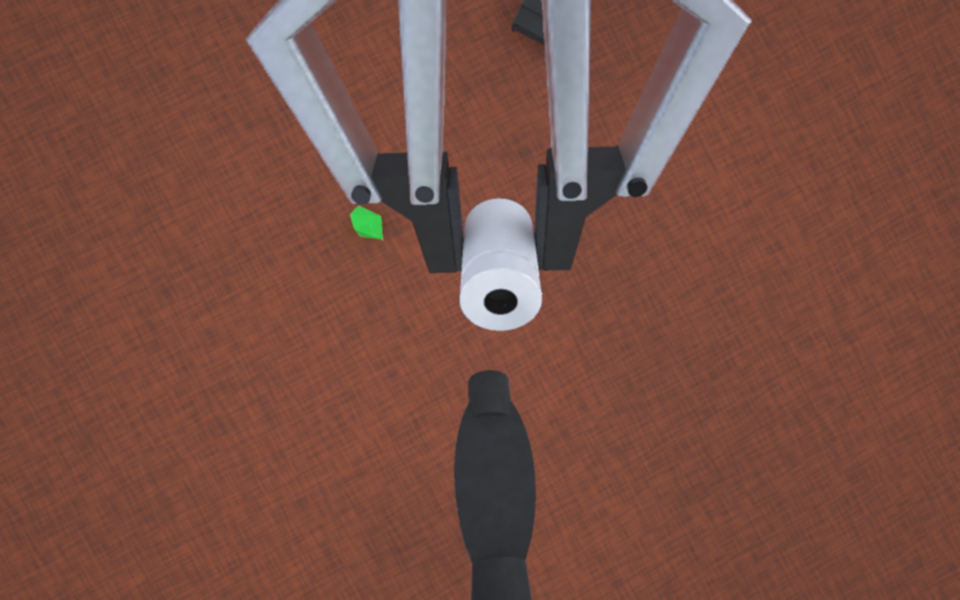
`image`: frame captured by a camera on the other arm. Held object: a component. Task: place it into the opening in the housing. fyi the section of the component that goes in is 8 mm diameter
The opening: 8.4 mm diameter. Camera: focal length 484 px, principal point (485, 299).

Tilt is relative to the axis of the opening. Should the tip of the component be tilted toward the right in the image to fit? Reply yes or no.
yes
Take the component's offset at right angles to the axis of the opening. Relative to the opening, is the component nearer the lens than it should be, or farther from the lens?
Nearer
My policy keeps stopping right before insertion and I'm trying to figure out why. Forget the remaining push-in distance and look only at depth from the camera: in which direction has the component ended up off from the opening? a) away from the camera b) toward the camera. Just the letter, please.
b
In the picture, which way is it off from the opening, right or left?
left
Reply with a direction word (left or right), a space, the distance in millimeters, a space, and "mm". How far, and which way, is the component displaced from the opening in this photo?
left 3 mm
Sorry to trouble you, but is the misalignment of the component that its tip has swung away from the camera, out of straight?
No
